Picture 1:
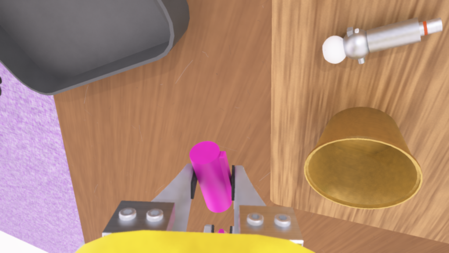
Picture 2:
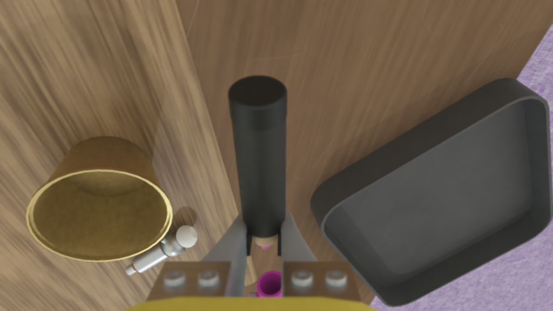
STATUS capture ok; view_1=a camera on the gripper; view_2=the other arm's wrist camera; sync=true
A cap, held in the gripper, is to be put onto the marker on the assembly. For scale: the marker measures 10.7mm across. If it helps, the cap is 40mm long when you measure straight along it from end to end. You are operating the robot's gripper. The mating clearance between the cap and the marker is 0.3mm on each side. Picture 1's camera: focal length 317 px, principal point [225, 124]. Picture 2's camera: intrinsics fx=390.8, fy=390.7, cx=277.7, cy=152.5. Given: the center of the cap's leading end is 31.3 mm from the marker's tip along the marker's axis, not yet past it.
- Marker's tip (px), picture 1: [221, 231]
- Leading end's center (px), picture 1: [219, 201]
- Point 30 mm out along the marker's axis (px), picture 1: [222, 202]
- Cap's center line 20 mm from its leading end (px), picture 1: [212, 179]
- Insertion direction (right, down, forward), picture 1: [-0.03, 0.74, 0.67]
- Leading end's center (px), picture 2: [271, 283]
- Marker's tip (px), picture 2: [265, 246]
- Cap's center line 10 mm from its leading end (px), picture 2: [275, 294]
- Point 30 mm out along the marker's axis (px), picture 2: [267, 282]
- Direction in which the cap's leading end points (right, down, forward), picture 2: [-0.19, -0.73, -0.66]
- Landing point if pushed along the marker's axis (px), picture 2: [269, 246]
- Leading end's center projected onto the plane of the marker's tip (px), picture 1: [218, 231]
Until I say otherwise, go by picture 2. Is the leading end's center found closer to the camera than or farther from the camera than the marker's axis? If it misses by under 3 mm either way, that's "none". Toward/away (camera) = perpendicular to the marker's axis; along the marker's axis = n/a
none
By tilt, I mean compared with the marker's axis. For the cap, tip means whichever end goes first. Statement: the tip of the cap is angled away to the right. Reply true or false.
false
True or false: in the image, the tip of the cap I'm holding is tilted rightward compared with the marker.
False
